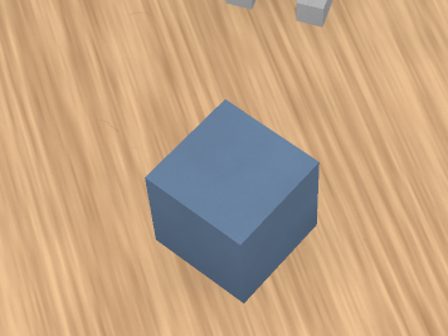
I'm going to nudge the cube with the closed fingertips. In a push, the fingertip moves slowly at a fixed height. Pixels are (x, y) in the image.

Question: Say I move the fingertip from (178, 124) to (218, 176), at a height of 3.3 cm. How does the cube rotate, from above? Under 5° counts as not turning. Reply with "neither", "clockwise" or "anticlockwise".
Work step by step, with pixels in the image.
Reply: In the image, it goes mostly down.
The center of mass is at (234, 202). Projected to the push's height, it's at (234, 192).
The push's line passes through the center of mass.
Pushing down, through the center of mass, slides it with almost no turn.
Answer: neither
